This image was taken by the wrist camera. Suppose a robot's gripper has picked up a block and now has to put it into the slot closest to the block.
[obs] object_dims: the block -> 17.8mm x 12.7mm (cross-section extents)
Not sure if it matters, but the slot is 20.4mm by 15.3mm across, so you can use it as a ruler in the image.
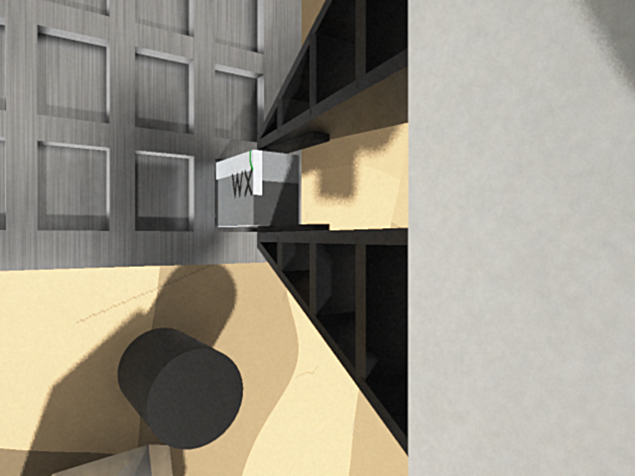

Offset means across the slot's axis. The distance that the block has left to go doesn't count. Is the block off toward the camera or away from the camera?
toward the camera
